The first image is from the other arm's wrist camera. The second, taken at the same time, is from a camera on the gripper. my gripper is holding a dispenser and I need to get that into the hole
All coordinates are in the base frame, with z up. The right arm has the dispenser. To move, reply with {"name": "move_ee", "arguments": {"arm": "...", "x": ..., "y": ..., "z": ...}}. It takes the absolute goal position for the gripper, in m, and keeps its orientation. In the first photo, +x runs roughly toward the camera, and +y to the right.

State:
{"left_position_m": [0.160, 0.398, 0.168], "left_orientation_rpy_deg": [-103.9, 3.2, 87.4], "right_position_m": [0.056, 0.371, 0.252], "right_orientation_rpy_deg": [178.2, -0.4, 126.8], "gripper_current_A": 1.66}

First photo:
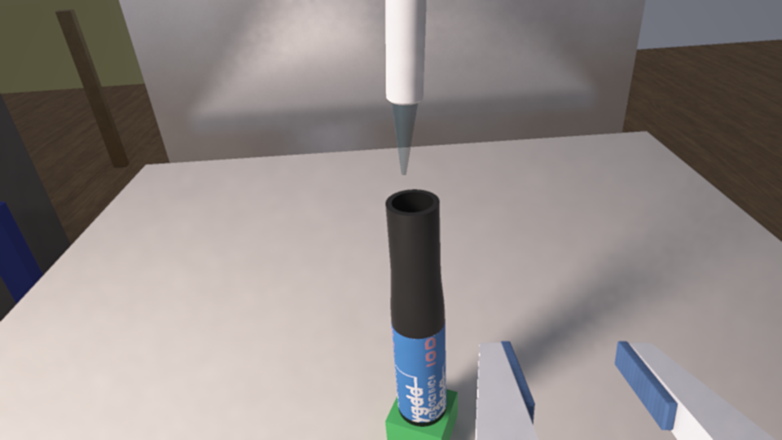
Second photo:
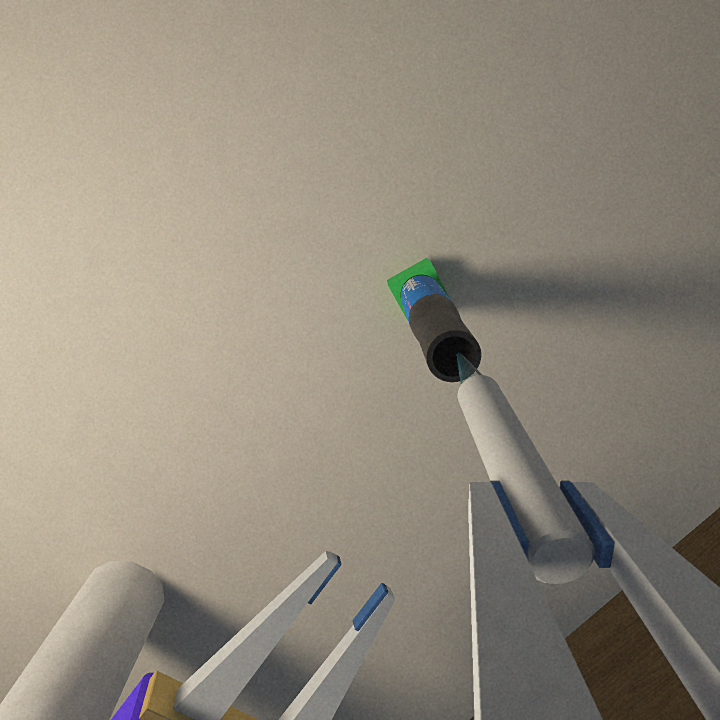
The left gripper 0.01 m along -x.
{"name": "move_ee", "arguments": {"arm": "left", "x": 0.150, "y": 0.398, "z": 0.168}}
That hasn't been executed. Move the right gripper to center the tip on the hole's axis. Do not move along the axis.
{"name": "move_ee", "arguments": {"arm": "right", "x": 0.060, "y": 0.374, "z": 0.252}}
